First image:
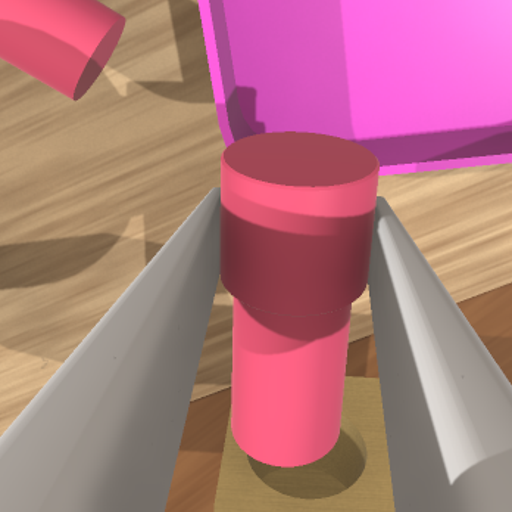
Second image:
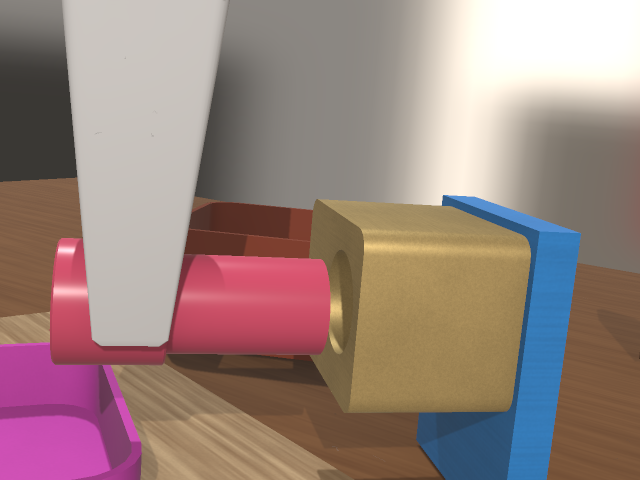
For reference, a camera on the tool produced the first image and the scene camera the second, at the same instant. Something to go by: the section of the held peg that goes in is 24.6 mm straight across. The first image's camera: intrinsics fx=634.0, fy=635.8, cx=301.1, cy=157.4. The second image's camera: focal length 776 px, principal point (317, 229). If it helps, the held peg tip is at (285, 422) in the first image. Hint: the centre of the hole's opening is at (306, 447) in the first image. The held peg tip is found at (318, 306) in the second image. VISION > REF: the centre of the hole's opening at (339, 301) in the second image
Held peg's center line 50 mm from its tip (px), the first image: (296, 224)
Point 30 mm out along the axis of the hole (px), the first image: (315, 338)
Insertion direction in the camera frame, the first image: [-0.06, 0.93, 0.35]
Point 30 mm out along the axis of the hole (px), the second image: (226, 298)
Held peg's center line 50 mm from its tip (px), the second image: (118, 302)
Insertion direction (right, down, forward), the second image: [0.97, 0.04, 0.22]
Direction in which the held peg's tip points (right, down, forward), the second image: [0.97, 0.05, 0.23]
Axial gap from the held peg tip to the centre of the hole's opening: 6.7 mm
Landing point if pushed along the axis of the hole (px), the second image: (343, 307)
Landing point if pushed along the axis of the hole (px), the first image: (284, 445)
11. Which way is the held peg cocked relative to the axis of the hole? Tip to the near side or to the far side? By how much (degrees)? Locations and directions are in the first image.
Far side, 0.2 degrees
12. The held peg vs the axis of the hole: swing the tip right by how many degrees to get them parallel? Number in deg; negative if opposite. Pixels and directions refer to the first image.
-0.6
